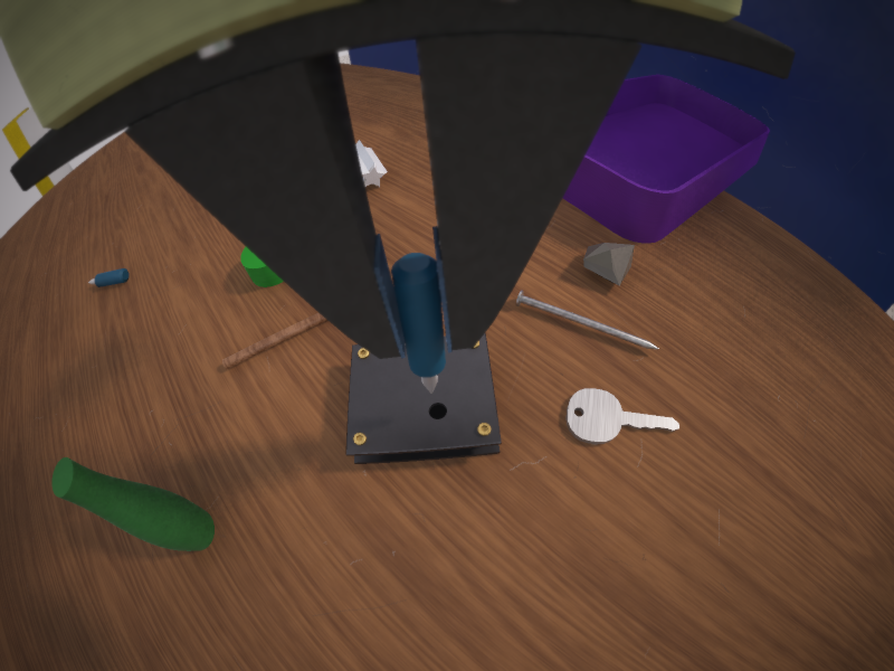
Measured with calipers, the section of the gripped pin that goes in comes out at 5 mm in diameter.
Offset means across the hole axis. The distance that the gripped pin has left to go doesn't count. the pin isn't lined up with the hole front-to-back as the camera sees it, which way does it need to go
forward, toward the camera
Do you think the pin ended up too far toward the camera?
No
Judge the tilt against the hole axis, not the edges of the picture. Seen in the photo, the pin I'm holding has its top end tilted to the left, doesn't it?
No
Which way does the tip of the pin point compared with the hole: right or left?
Left
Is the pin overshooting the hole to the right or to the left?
left
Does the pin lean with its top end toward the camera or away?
away
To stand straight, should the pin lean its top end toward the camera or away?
toward
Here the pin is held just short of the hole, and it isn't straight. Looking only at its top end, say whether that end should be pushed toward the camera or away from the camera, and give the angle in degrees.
Toward the camera, 4°
